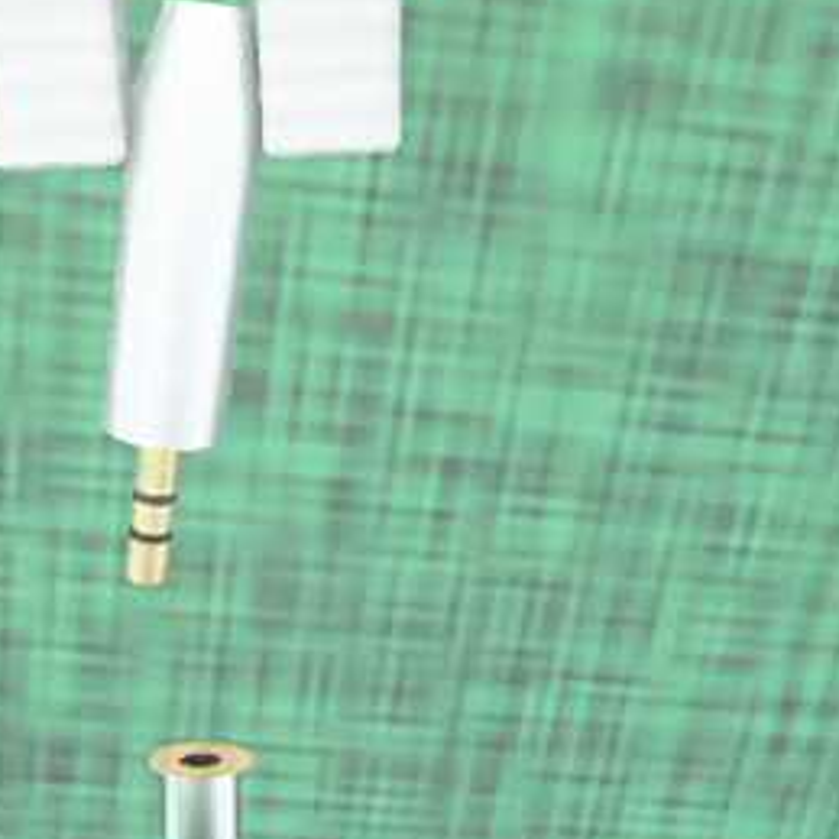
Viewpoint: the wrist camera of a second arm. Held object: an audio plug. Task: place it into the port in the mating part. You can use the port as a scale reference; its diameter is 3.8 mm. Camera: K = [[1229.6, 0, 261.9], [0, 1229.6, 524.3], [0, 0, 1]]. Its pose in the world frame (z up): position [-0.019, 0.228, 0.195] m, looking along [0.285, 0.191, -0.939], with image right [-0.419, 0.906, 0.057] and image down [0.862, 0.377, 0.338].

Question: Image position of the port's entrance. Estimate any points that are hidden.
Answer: (200, 760)

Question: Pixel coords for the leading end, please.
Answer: (145, 580)

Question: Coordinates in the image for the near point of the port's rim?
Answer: (200, 768)

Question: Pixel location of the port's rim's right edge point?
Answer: (222, 760)

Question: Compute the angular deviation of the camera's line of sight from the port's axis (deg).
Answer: 70°

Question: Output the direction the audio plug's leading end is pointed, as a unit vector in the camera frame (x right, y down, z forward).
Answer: [-0.14, 0.91, 0.40]

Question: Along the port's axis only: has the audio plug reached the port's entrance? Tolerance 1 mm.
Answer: no

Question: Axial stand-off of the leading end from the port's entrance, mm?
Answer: 15 mm

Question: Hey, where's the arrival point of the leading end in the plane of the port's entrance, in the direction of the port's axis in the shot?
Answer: (147, 751)

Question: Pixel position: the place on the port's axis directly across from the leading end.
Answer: (198, 585)

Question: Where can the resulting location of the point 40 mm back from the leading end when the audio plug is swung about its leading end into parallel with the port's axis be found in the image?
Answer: (137, 96)

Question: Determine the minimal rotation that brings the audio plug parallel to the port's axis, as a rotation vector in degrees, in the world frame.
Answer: [5, -14, 7]

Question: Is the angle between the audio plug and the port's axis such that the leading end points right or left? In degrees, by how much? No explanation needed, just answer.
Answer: left, 7°

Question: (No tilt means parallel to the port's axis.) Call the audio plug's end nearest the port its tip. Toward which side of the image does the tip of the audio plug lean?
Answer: Left

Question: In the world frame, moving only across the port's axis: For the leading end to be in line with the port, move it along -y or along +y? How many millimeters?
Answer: +y, 4 mm

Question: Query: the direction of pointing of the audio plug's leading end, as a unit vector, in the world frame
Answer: [0.95, 0.29, -0.07]

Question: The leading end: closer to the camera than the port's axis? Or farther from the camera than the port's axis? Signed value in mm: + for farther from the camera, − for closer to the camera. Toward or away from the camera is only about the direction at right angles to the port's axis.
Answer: 3

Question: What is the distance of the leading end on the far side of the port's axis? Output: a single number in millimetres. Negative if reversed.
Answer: 3

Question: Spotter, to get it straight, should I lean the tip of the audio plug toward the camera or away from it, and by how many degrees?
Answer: Toward the camera, 15°

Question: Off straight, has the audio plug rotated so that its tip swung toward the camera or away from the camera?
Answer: Away from the camera

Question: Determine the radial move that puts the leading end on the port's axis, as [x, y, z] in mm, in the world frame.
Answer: [-2.3, 4.0, 2.5]

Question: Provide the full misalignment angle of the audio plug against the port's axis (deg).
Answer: 17°
